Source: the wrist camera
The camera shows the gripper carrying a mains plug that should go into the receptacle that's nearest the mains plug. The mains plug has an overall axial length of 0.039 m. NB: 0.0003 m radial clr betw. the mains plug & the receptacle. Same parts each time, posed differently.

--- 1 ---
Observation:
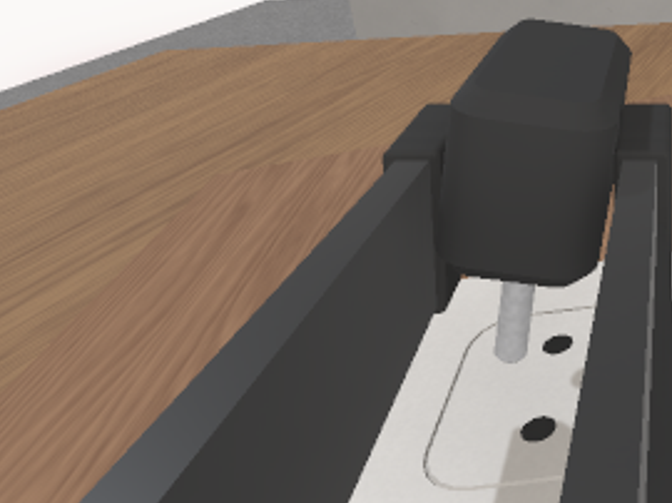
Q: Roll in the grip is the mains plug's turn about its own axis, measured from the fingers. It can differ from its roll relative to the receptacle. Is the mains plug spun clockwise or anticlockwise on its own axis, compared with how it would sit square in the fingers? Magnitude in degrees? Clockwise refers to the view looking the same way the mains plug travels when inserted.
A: 0°
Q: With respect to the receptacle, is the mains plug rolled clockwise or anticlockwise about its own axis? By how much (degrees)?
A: 0°
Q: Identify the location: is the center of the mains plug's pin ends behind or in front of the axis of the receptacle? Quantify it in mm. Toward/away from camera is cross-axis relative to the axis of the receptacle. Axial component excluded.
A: in front, 1 mm

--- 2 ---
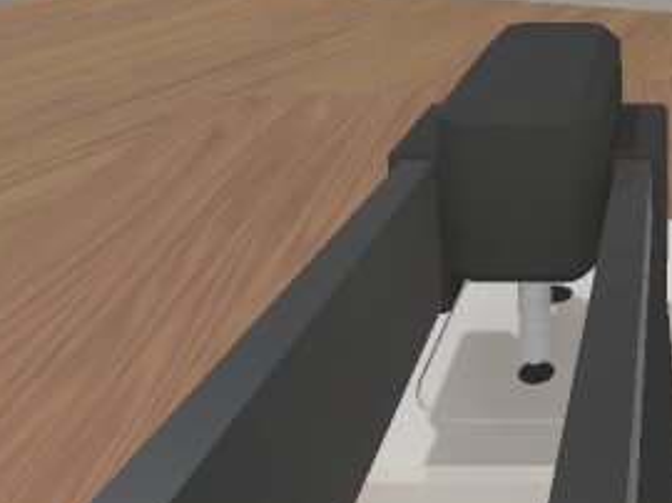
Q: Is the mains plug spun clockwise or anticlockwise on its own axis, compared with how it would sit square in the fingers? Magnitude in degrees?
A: 0°
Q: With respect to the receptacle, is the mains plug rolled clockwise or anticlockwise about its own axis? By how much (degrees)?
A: 0°
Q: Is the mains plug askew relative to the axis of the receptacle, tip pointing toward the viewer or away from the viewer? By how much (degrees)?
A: 0°
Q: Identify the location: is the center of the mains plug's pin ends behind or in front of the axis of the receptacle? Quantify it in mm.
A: 0 mm

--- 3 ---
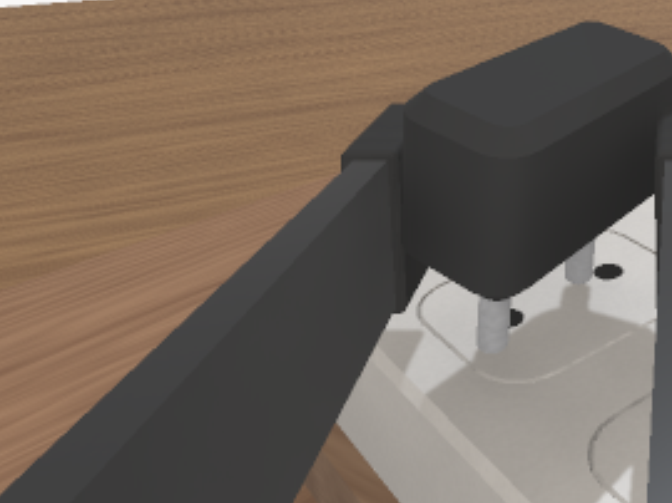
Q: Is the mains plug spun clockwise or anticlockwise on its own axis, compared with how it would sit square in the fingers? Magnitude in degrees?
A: clockwise, 32°
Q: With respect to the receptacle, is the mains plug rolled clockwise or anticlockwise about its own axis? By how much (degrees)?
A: anticlockwise, 15°
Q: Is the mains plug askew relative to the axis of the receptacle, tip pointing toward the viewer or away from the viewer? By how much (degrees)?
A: away, 8°
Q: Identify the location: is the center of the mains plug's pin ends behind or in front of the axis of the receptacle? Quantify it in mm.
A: in front, 5 mm

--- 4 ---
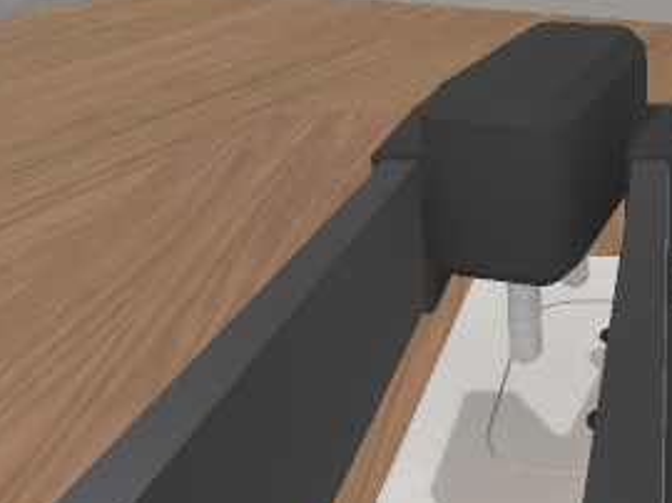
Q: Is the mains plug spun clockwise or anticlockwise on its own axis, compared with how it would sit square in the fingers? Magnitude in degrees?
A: clockwise, 13°
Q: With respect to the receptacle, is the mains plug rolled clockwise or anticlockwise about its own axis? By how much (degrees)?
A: clockwise, 13°
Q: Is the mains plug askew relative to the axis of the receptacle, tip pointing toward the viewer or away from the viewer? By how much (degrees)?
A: 0°
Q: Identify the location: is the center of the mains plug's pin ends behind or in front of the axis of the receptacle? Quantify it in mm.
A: behind, 2 mm

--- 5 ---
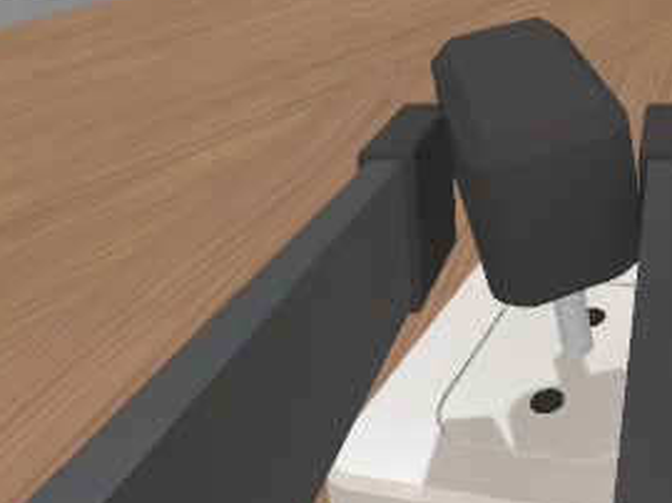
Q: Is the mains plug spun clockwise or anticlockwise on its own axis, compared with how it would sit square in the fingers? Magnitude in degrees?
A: anticlockwise, 22°
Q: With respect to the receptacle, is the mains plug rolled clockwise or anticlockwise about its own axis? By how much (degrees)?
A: anticlockwise, 35°
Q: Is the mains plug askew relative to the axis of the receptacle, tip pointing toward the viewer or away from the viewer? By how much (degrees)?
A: away, 4°
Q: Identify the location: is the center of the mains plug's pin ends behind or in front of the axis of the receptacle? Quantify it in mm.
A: in front, 2 mm

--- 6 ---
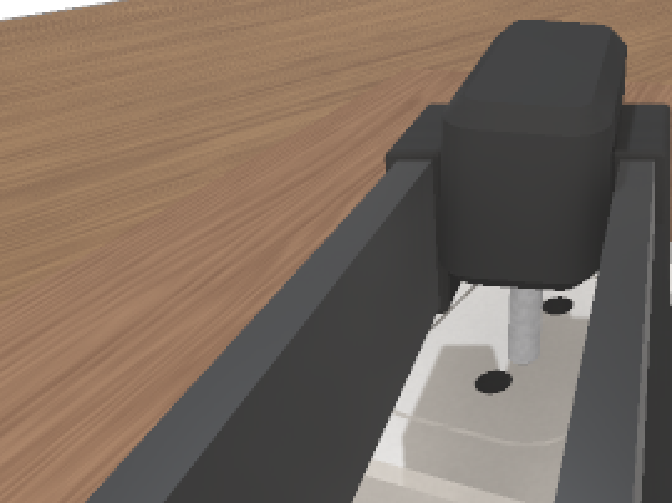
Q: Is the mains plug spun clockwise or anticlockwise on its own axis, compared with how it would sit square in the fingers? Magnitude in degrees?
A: 0°
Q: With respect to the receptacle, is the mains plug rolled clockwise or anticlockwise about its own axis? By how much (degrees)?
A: anticlockwise, 19°
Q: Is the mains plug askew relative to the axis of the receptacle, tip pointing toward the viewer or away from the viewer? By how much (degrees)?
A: away, 3°
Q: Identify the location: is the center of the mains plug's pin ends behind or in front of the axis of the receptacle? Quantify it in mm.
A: behind, 2 mm

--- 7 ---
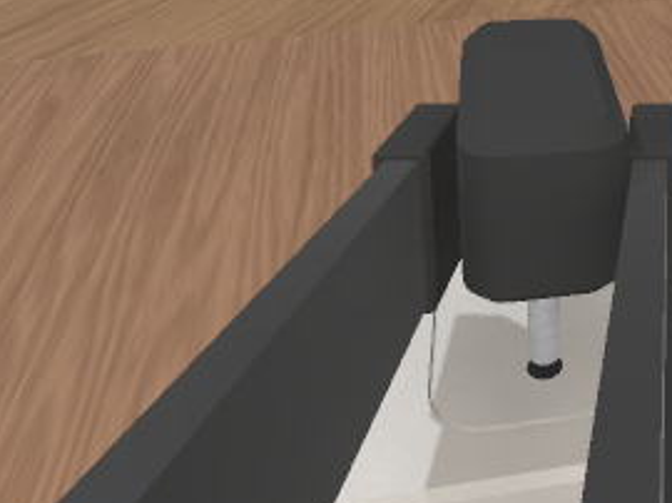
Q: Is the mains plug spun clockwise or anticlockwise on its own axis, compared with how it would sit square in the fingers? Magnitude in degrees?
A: anticlockwise, 12°
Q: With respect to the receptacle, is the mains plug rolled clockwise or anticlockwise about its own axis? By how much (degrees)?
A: 0°
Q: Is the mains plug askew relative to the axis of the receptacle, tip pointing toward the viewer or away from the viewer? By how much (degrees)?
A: toward, 1°
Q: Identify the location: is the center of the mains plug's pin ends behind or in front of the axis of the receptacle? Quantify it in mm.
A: 0 mm

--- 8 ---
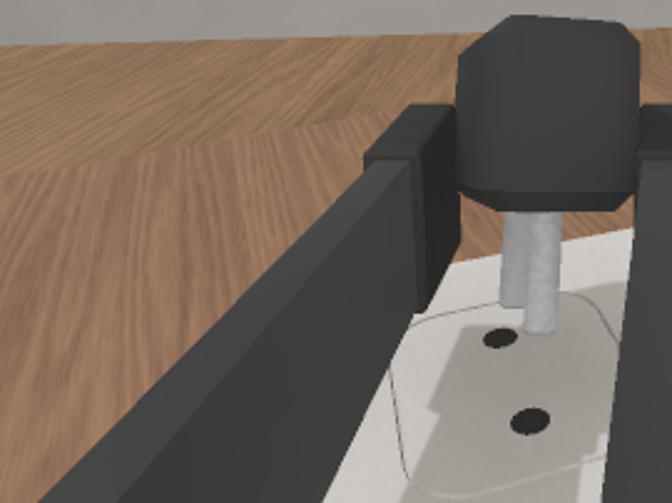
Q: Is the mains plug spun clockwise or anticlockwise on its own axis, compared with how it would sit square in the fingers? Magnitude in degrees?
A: anticlockwise, 21°
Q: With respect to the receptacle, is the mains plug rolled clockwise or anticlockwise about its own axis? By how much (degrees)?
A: clockwise, 2°
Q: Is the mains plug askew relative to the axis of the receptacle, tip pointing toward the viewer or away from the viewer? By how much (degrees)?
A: toward, 21°
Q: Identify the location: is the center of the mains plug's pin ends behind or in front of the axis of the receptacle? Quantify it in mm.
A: behind, 3 mm
